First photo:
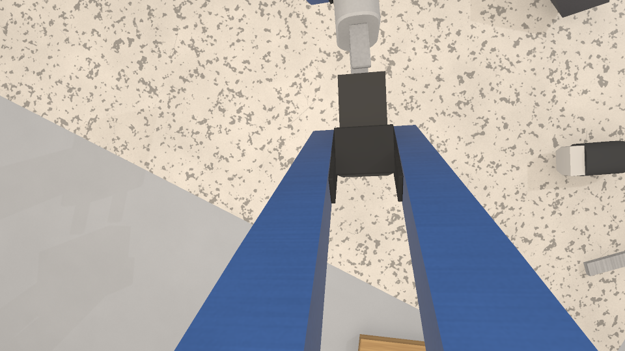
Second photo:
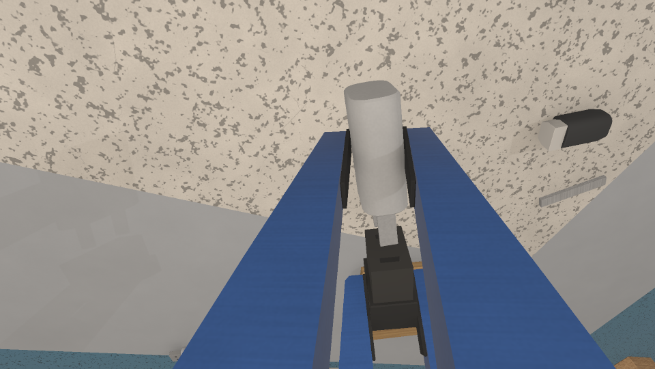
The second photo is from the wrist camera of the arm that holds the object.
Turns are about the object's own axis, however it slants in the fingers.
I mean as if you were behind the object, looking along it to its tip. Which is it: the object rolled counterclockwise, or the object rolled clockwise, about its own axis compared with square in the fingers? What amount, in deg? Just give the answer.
counterclockwise, 9°
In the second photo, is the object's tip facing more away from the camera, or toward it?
away
